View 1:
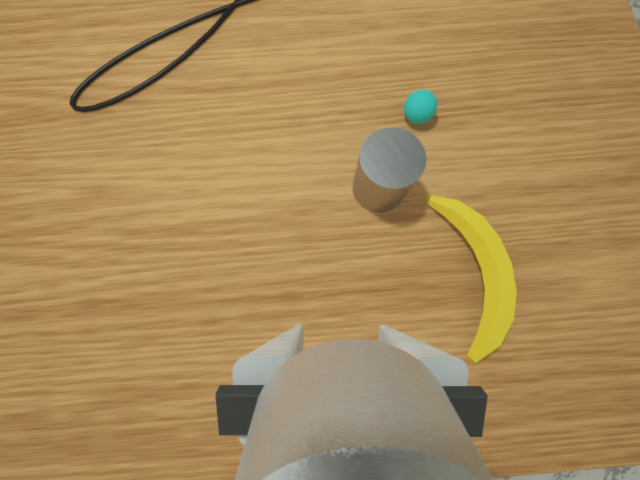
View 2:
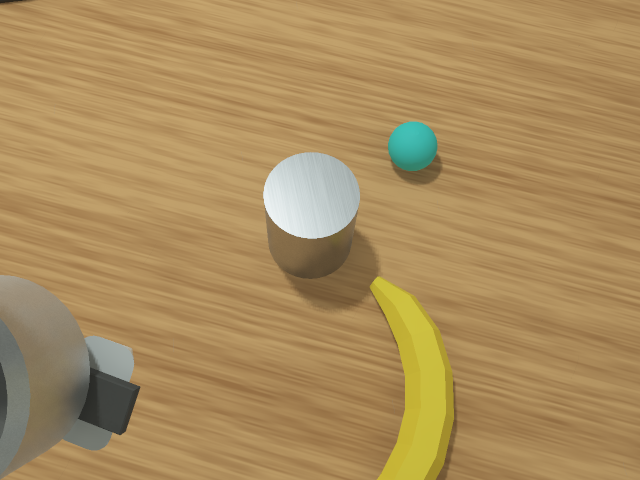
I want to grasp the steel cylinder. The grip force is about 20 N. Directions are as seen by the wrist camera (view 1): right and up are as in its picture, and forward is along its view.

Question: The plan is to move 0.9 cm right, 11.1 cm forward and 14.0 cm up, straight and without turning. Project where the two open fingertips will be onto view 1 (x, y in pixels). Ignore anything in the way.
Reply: [319, 143] and [364, 142]

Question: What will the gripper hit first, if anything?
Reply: Nothing

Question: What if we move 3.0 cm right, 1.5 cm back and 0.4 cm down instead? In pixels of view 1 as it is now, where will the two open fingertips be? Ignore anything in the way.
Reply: [363, 351] and [446, 351]

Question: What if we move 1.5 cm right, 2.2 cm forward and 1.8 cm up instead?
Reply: [330, 293] and [396, 293]

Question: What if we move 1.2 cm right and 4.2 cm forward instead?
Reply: [325, 314] and [385, 314]

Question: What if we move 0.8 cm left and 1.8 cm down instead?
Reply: [288, 365] and [364, 366]
